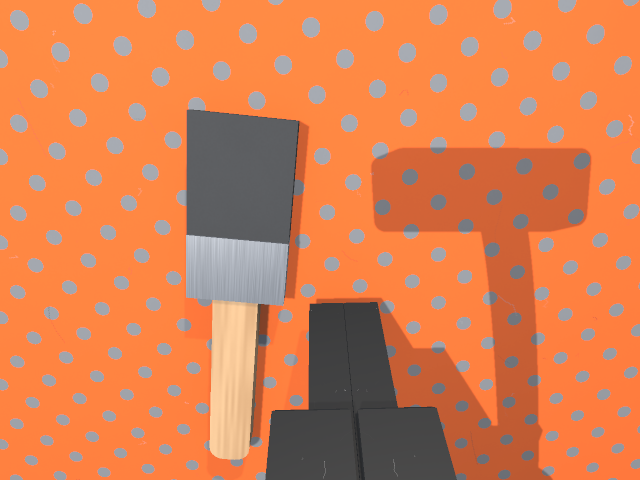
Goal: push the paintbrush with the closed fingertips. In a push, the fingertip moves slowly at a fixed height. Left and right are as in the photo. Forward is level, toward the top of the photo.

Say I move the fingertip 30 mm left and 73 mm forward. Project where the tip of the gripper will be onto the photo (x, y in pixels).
(262, 128)

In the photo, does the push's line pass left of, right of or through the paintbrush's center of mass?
Right of it

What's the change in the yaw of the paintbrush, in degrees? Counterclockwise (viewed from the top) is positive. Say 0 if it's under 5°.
15

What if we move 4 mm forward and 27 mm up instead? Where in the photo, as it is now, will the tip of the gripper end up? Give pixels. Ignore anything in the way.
(347, 335)

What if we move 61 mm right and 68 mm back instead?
(469, 439)

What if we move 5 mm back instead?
(342, 321)

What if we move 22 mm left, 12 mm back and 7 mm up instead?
(289, 344)

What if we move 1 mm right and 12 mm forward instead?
(345, 284)
